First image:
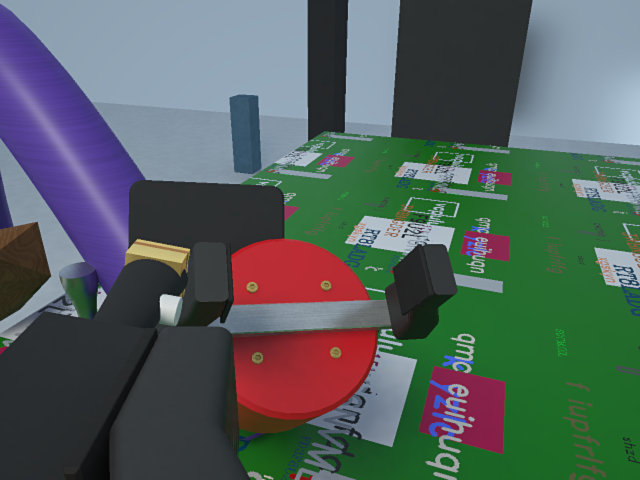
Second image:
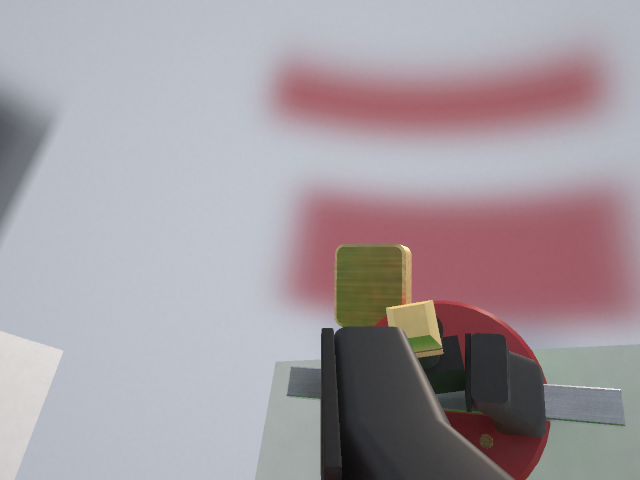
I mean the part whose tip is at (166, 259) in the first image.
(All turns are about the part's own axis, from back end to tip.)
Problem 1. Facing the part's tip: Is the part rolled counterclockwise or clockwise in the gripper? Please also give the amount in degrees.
12° counterclockwise

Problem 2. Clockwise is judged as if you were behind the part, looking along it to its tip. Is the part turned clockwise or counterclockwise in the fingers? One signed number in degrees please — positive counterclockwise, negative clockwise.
-12

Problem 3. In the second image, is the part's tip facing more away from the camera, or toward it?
toward

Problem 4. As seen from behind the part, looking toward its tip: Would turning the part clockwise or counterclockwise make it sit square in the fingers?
counterclockwise
